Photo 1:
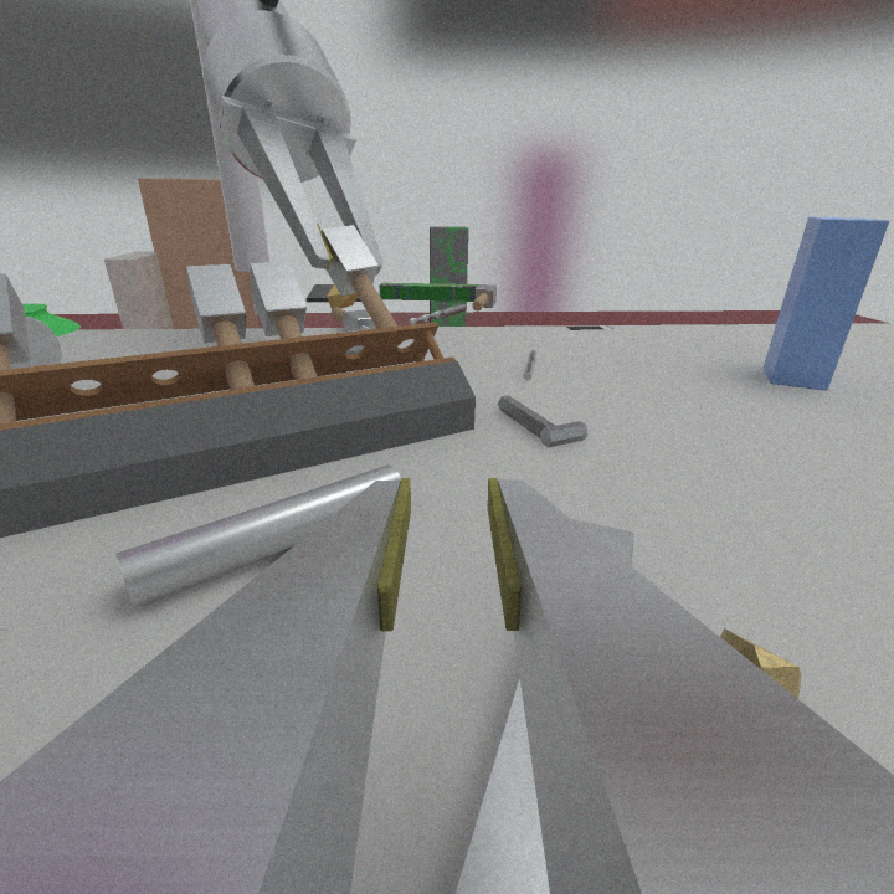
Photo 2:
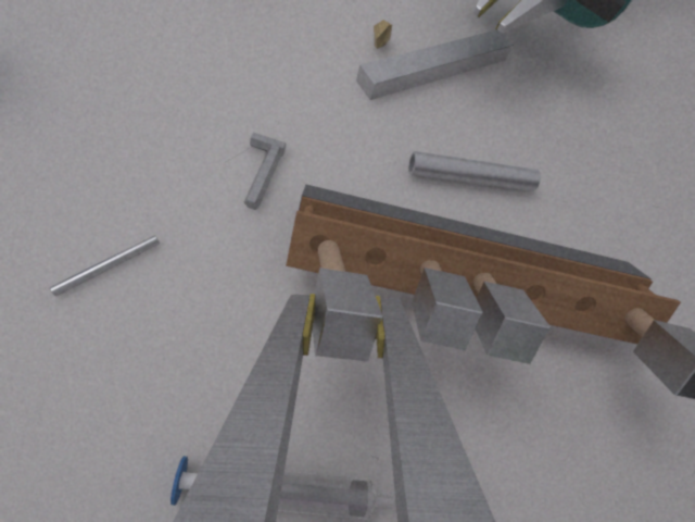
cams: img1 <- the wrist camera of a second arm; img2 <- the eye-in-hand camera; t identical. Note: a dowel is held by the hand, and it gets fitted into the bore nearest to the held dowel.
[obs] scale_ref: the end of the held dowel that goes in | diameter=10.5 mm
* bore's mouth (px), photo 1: (405,341)
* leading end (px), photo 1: (396,342)
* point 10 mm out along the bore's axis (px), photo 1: (398,327)
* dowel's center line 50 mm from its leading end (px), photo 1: (355,273)
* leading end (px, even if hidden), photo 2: (328,249)
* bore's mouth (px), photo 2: (320,244)
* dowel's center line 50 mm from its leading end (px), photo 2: (339,299)
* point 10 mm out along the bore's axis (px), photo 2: (318,252)
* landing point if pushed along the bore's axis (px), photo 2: (328,248)
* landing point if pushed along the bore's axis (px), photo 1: (397,343)
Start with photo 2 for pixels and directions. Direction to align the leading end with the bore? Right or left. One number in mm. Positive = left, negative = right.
4.3
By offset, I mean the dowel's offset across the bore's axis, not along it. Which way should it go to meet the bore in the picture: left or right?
Left
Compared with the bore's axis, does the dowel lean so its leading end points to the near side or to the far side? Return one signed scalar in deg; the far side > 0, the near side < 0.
1.4
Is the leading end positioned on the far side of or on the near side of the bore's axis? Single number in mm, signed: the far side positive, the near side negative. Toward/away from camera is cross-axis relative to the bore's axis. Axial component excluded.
1.3
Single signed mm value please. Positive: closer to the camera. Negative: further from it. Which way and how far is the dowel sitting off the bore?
-1.3
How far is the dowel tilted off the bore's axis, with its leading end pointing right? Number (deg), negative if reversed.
-8.3
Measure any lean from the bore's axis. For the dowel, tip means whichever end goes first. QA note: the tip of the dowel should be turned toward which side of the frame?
Right
